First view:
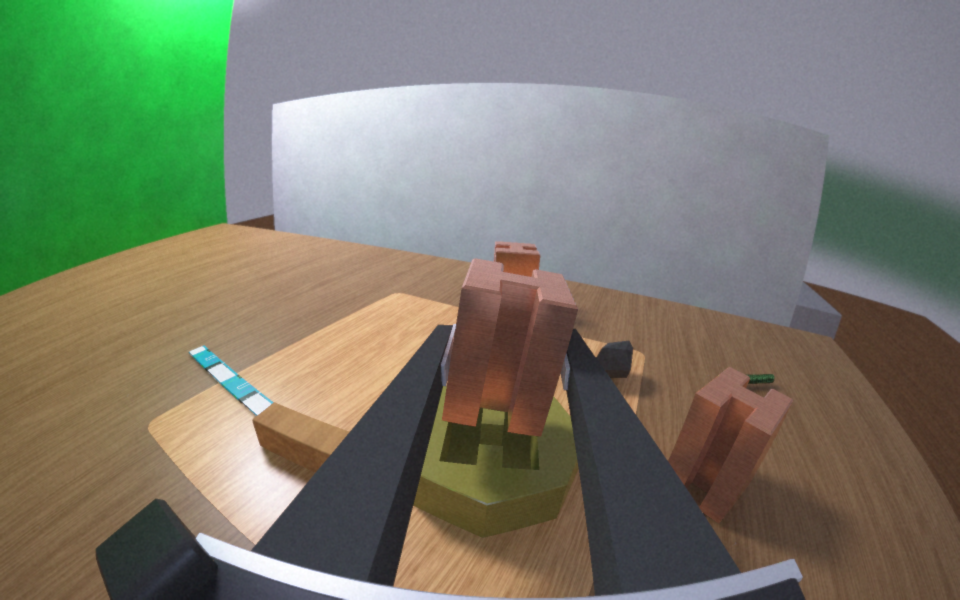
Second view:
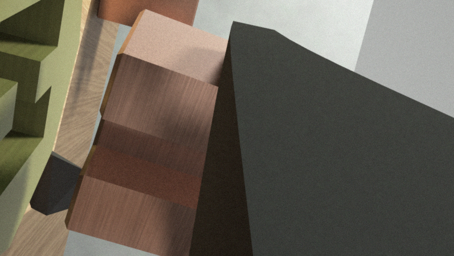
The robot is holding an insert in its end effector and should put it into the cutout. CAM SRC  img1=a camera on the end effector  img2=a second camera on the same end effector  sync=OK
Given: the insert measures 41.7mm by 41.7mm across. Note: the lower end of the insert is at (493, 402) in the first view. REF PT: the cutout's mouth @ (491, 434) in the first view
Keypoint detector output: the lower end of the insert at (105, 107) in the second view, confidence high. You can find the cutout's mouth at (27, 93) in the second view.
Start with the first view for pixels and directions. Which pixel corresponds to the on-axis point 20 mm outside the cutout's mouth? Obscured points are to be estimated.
(495, 401)
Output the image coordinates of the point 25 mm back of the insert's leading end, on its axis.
(503, 355)
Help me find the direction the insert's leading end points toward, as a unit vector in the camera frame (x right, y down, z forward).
[-0.16, 0.93, 0.34]
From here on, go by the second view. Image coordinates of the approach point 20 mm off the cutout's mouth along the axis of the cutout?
(112, 115)
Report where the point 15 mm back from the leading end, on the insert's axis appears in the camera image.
(165, 127)
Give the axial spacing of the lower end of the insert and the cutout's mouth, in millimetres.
17.9
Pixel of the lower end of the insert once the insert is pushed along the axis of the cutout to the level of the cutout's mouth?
(29, 88)
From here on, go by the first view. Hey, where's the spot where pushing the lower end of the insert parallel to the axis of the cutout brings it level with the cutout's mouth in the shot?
(490, 432)
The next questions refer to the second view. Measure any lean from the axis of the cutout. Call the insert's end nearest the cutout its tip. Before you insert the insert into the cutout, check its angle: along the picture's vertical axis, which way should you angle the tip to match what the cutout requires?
Down
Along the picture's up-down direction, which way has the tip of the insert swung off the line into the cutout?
Upward
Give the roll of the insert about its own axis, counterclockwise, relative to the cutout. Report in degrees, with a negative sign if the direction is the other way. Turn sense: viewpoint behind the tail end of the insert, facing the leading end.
0
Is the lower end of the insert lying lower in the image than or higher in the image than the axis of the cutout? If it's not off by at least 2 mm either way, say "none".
none
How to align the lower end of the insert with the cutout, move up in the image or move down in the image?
down
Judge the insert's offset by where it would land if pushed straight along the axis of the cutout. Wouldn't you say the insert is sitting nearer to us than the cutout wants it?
No
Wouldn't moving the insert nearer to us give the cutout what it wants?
Yes
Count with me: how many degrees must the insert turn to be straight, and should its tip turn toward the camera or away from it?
4 degrees, away from the camera.
